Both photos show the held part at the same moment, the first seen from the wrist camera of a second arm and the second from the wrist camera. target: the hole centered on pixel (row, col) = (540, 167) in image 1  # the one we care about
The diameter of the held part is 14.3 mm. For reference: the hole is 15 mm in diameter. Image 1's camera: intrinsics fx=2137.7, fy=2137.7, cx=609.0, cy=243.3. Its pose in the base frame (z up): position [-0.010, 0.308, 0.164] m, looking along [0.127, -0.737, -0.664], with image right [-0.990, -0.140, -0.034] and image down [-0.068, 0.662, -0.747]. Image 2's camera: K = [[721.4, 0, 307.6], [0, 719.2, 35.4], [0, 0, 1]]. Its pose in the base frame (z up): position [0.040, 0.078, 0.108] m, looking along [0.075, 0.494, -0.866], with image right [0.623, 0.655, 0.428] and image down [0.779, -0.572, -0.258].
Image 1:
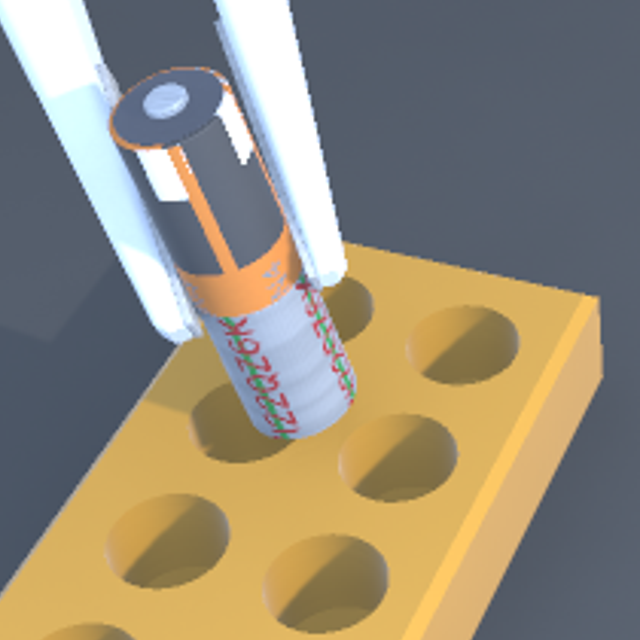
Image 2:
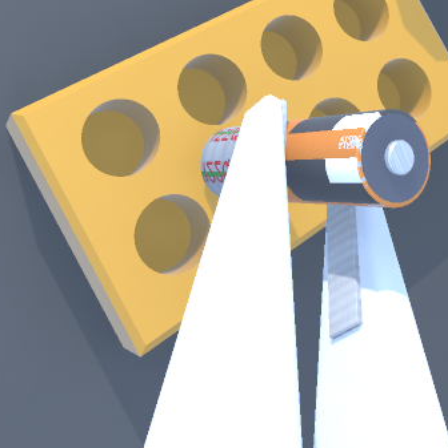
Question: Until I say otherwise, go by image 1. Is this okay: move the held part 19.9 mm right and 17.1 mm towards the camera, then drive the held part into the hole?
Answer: No. That move goes the wrong way. Tilt the held part's back end 10 deg right, pivoting on its leading end. Move the held part 19.9 mm left and 17.1 mm towards the camera. Then push it straight in.
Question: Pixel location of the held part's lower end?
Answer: [304, 398]
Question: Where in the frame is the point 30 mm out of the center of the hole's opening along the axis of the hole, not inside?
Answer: [121, 363]
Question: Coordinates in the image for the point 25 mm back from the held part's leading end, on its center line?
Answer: [240, 261]
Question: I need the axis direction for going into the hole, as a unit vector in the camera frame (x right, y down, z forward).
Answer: [0.03, 0.75, 0.66]
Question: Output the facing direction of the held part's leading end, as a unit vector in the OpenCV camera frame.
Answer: [0.21, 0.71, 0.68]
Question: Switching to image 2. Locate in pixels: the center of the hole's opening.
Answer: [337, 130]
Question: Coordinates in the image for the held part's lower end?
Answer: [231, 163]
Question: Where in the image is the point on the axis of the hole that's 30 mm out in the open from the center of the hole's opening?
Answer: [413, 107]
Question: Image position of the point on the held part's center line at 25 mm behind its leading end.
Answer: [300, 160]
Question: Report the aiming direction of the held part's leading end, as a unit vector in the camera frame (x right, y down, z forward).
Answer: [-0.57, 0.16, 0.81]
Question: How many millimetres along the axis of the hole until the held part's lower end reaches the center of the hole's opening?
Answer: 1.3 mm
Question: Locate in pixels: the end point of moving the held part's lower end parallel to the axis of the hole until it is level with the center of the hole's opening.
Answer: [229, 163]
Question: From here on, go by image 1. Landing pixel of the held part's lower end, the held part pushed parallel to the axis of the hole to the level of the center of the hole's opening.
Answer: [305, 405]
